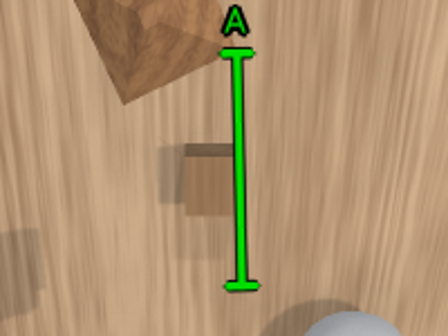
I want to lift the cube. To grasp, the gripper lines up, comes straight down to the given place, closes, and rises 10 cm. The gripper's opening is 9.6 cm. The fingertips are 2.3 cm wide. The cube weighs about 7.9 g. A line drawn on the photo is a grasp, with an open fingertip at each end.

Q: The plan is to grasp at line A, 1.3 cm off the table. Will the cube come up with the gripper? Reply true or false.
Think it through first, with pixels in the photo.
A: Open fingertips: (237, 53) and (242, 285)
Way in: clear.
The fingers overlap it by 1.1 cm from their tips.
Width at the pads: 2.3 cm
Once gripped, the pads press on it head-on.
Weight: about 7.9 g
Center of mass: (212, 179), 0.8 cm horizontally from the middle of where it's gripped
The pads can hold that.
Answer: true
